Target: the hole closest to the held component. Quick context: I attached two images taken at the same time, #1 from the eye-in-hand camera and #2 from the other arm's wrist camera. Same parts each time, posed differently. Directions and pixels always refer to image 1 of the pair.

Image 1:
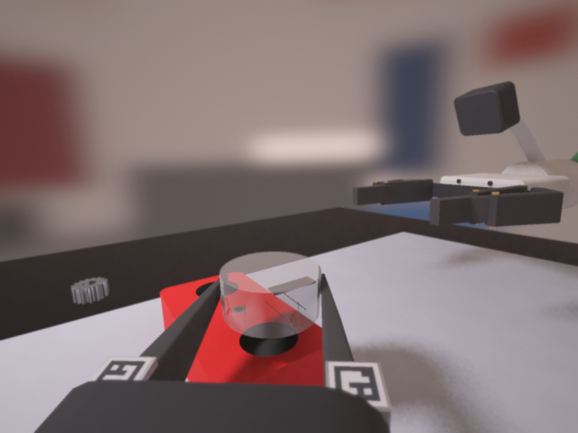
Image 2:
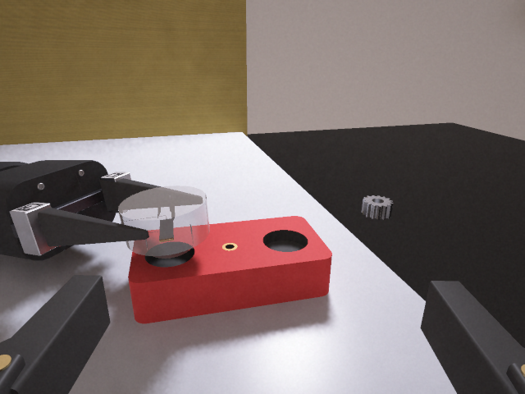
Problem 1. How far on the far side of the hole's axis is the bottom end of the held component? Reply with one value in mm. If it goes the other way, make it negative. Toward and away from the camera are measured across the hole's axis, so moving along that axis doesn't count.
2.6

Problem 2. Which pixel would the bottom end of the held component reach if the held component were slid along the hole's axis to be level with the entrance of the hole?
(272,334)

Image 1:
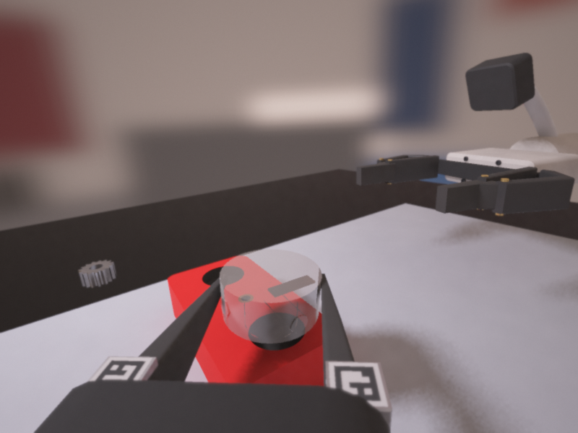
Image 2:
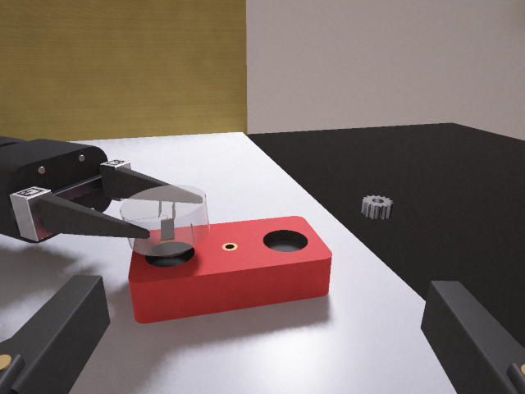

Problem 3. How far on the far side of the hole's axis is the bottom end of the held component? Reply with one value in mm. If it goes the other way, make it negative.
0.7

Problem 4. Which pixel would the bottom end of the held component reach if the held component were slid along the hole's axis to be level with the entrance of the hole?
(271,329)

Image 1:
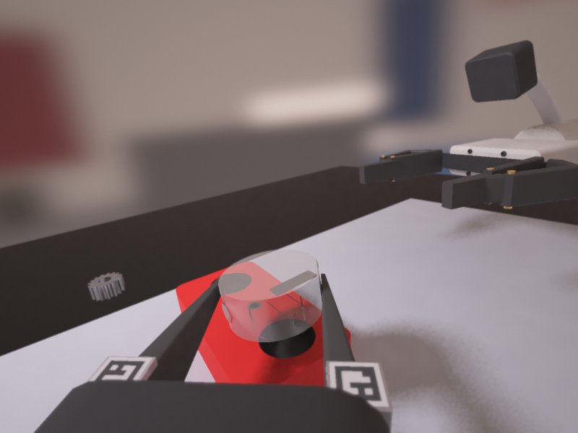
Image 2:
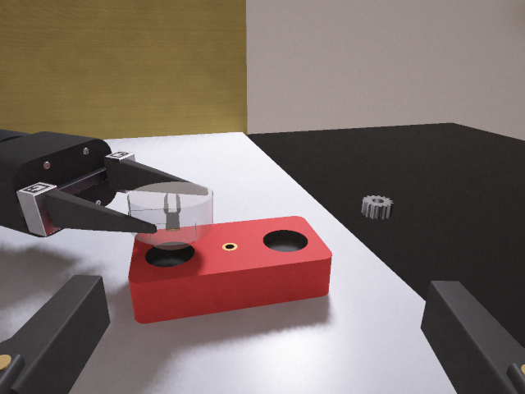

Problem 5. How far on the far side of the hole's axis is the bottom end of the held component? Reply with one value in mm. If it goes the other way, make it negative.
2.0

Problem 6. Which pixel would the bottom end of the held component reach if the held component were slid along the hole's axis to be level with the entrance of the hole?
(281,335)
